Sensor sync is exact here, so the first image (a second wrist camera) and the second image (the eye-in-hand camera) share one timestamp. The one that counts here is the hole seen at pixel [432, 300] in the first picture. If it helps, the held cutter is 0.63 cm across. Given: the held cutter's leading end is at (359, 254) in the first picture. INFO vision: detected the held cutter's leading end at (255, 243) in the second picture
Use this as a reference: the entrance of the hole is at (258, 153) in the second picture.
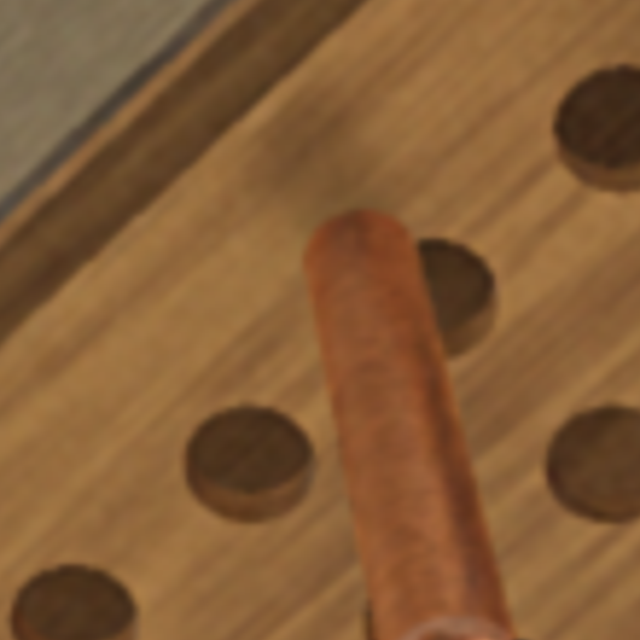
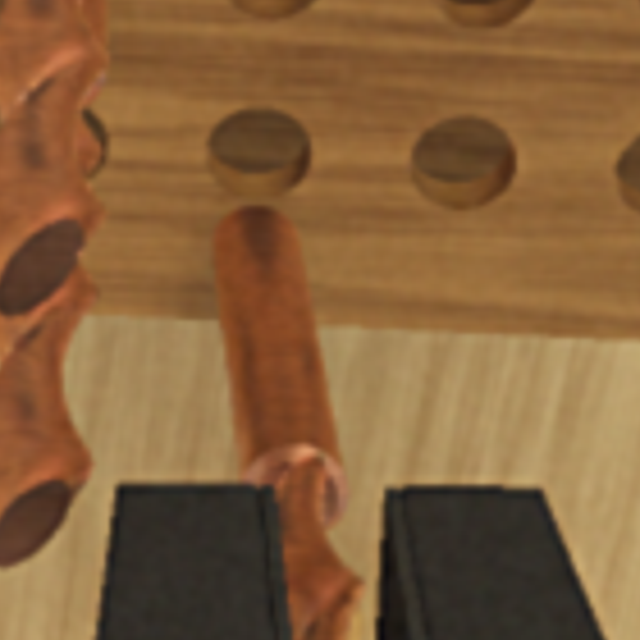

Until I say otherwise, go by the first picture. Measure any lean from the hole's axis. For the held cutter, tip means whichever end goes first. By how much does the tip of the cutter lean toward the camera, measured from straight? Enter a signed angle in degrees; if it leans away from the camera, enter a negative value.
7°
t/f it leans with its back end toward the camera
false
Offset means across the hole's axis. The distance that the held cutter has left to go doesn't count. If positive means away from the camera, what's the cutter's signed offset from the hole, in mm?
-4 mm
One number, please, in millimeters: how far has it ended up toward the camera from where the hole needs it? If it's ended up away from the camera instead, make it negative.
+4 mm
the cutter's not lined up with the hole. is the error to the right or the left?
to the left
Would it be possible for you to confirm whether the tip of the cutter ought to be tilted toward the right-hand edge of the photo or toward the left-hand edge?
It ought to be tilted toward the right-hand edge.
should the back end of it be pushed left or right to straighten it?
left
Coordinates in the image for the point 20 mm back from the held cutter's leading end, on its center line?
(406, 461)
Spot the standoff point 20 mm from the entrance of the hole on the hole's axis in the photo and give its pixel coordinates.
(449, 469)
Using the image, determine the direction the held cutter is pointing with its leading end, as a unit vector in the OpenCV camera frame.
[-0.05, -0.46, 0.89]
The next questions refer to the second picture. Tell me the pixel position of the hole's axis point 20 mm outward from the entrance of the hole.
(270, 308)
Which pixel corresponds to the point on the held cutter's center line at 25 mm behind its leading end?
(280, 402)
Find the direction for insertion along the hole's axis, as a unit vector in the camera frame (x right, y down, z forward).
[0.05, -0.43, 0.90]
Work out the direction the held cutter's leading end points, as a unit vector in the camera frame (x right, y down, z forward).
[0.03, -0.29, 0.96]
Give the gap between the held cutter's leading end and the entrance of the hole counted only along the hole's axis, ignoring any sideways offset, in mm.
3
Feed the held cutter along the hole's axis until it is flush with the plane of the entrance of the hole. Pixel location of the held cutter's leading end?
(254, 223)
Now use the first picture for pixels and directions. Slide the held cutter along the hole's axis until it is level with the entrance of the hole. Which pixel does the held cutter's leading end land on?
(357, 234)
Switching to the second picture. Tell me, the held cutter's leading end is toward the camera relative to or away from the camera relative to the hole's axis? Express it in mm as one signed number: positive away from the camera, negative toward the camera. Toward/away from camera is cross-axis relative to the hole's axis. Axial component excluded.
6
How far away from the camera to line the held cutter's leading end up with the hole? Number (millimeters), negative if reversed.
-6
